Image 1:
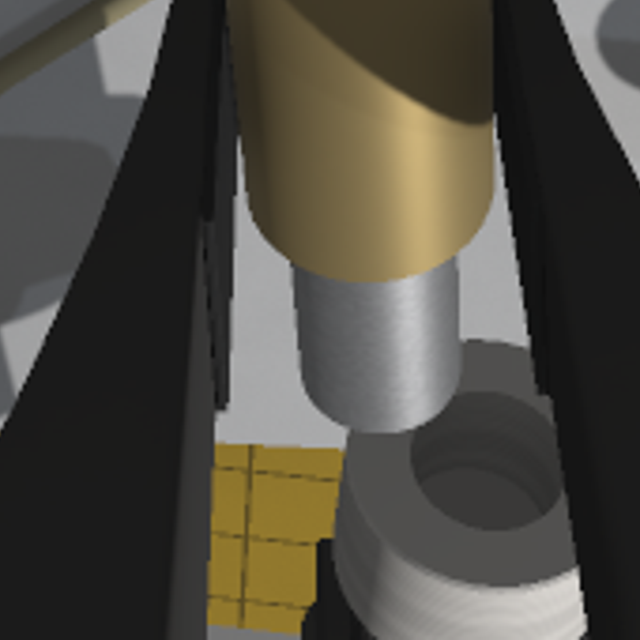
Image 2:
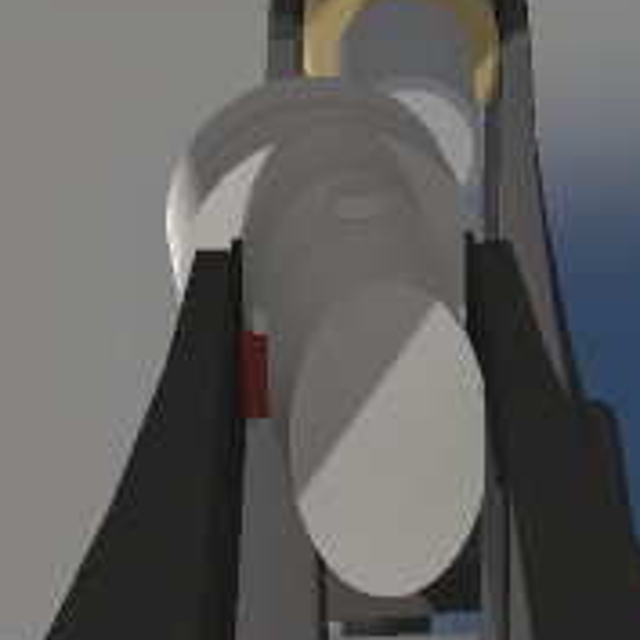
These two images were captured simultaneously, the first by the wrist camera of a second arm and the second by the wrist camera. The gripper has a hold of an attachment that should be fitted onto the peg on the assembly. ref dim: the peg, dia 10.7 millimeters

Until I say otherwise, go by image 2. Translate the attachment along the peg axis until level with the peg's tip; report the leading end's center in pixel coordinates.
(311, 156)
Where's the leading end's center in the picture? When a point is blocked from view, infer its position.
(311, 213)
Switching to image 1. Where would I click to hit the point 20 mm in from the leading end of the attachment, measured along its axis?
(457, 606)
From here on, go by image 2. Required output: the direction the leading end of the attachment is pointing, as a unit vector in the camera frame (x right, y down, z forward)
[-0.11, -0.29, 0.95]
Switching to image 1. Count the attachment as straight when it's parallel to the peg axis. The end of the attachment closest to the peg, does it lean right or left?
It leans right.
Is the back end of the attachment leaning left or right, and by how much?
Left, 7°
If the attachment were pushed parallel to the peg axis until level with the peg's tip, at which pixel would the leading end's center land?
(487, 369)
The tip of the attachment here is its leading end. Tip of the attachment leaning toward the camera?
Yes
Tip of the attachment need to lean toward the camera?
No
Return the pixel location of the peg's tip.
(380, 372)
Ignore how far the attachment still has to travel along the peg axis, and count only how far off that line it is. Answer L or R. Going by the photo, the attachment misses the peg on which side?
R
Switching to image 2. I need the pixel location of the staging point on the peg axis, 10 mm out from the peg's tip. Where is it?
(415, 205)
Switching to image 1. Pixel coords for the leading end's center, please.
(488, 459)
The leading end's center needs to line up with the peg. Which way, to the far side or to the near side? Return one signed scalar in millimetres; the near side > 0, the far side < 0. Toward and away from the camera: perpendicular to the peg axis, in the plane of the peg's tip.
0
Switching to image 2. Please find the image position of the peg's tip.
(410, 150)
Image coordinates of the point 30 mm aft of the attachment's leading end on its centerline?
(373, 393)
